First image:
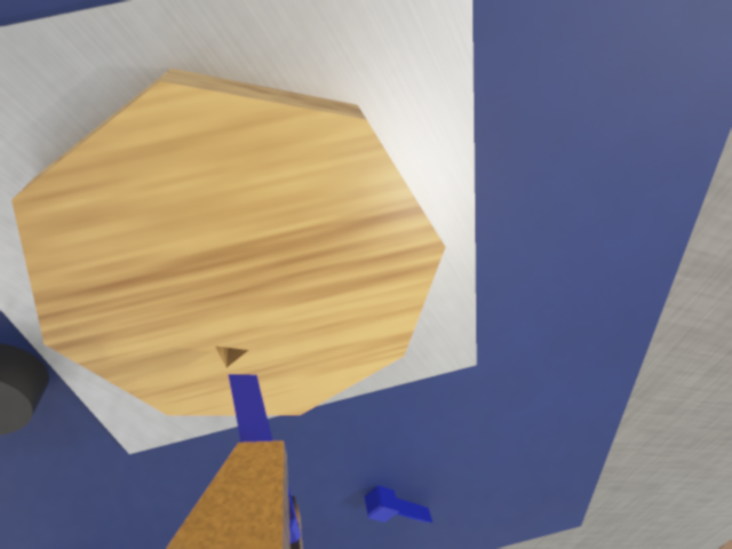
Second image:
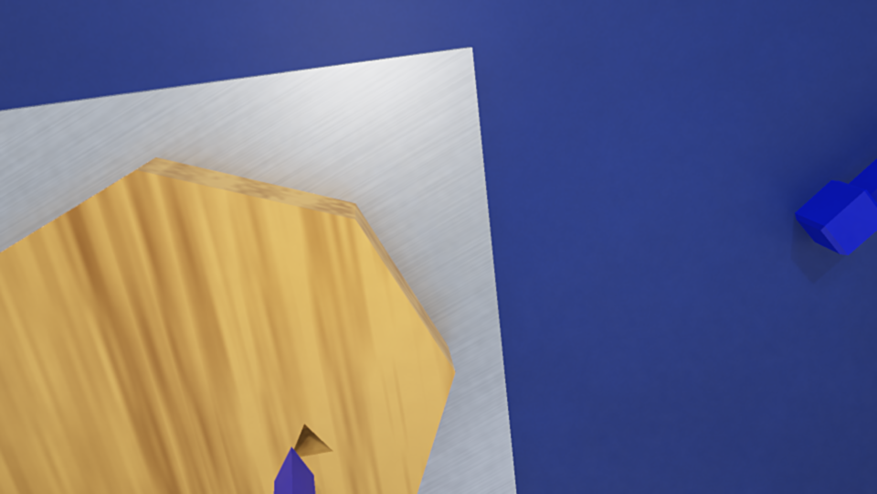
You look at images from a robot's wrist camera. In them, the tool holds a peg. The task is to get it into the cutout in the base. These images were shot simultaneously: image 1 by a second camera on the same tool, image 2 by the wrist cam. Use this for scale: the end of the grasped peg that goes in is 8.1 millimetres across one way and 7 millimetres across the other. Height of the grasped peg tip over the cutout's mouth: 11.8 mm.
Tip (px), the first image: (239, 378)
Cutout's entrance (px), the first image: (230, 354)
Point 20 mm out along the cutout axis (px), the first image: (225, 410)
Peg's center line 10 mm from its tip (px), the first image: (246, 409)
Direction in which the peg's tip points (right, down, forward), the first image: [-0.36, -0.64, 0.68]
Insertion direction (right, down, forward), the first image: [-0.18, -0.58, 0.80]
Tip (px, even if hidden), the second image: (293, 466)
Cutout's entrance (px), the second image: (309, 444)
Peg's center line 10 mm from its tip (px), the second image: (293, 491)
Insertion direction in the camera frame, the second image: [-0.12, -0.33, 0.94]
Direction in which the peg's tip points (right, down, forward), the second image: [-0.23, -0.15, 0.96]
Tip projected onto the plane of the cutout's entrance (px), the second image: (298, 431)
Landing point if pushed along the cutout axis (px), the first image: (241, 347)

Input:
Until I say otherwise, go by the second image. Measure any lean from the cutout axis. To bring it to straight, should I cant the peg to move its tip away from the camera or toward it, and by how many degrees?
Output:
Tip toward the camera, 11°

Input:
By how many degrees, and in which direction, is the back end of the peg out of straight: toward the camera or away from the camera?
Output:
11°, toward the camera

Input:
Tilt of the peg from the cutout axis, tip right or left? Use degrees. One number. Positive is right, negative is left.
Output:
-5

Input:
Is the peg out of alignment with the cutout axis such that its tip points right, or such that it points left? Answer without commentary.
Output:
Left

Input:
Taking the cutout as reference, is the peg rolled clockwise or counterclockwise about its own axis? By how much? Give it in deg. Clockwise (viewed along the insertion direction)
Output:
6 degrees clockwise

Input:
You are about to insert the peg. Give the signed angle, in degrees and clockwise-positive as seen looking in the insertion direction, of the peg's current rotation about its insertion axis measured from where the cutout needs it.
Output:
+6°

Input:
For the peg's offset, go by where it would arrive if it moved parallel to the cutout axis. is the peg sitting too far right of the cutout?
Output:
no

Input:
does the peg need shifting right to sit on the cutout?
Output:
yes

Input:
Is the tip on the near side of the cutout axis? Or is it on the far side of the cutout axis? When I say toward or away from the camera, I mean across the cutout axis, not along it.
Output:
Near side

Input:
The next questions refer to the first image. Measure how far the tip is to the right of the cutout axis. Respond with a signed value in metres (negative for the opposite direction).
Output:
0.003
